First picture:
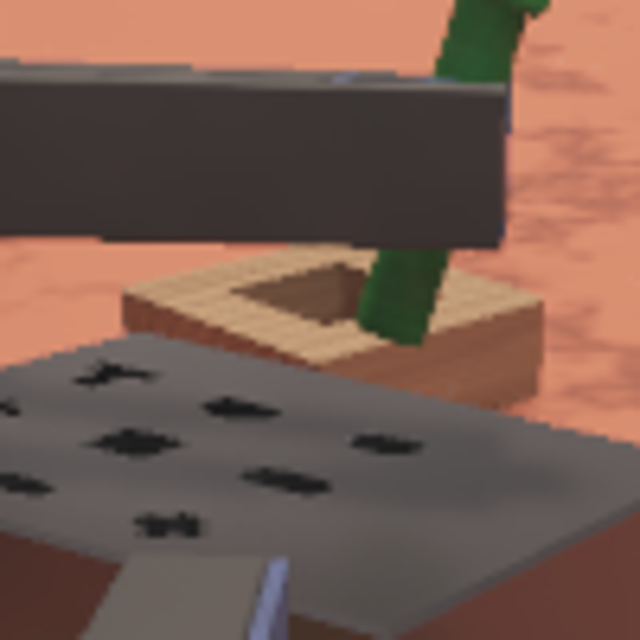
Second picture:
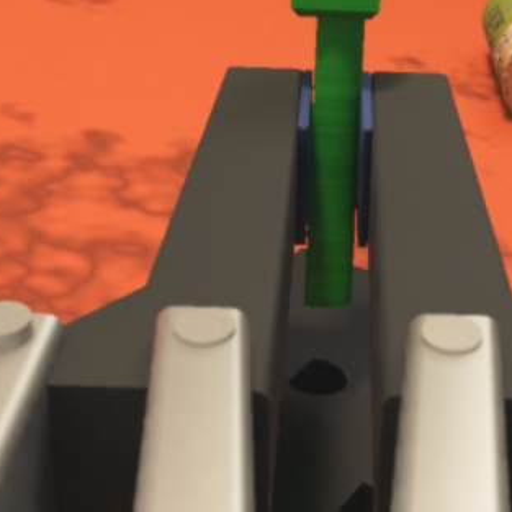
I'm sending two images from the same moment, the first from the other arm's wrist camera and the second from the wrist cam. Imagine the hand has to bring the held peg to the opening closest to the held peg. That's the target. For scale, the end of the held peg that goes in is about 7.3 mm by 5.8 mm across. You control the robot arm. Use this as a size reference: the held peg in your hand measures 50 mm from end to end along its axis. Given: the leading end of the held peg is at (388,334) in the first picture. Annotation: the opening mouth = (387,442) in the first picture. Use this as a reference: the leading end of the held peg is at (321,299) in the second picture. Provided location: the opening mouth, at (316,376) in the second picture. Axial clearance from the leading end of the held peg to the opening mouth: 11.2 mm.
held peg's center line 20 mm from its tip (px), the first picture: (449,143)
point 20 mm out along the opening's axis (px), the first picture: (398,249)
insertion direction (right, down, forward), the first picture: [-0.07, 0.94, 0.33]
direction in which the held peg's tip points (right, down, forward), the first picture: [-0.32, 0.91, 0.27]
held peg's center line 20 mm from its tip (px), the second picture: (329,135)
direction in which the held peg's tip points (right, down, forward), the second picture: [-0.05, 1.00, 0.09]
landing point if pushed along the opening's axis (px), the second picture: (312,378)
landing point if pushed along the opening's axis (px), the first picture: (382,441)
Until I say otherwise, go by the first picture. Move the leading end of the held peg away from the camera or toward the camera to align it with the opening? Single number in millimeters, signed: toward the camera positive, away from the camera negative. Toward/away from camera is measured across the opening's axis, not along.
0.5
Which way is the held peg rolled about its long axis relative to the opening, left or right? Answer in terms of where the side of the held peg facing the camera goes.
right
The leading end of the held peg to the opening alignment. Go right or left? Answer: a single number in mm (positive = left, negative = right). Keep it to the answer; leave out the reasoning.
-0.6
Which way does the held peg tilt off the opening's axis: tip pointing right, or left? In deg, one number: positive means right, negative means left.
-14
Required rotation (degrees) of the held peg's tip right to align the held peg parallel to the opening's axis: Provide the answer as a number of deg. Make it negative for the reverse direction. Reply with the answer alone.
14
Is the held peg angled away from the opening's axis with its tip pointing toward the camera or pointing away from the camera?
toward
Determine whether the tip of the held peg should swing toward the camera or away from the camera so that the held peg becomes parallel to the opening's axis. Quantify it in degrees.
away, 2°
